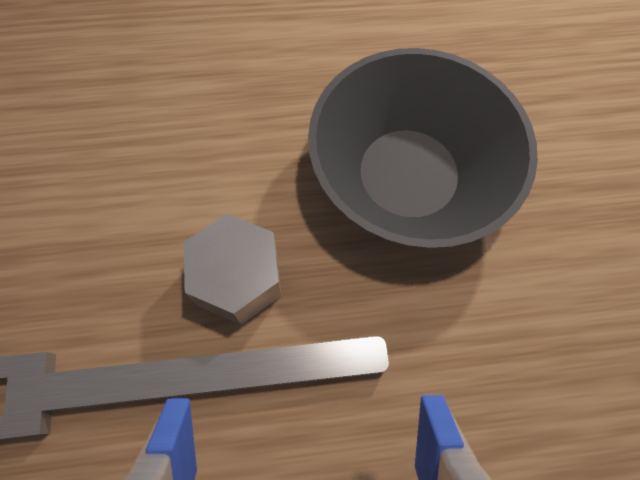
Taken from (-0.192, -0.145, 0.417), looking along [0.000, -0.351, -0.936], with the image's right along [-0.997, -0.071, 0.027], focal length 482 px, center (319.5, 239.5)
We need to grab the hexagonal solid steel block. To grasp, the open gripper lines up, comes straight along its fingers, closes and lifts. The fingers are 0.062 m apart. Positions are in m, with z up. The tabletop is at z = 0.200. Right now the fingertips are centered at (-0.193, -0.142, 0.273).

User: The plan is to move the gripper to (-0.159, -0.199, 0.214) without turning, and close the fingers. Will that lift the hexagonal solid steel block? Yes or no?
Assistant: Yes

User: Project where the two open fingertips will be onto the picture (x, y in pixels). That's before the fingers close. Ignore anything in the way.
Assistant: (166, 283) and (310, 282)

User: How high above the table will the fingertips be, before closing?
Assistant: 0.014 m

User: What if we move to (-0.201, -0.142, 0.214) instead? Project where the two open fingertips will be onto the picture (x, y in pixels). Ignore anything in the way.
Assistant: (248, 432) and (406, 430)

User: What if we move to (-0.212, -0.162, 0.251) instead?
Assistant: (274, 372) and (459, 370)

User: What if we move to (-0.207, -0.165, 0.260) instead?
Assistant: (259, 359) and (453, 357)

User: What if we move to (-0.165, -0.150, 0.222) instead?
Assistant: (154, 403) and (317, 400)

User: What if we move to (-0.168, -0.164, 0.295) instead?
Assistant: (90, 333) and (339, 331)
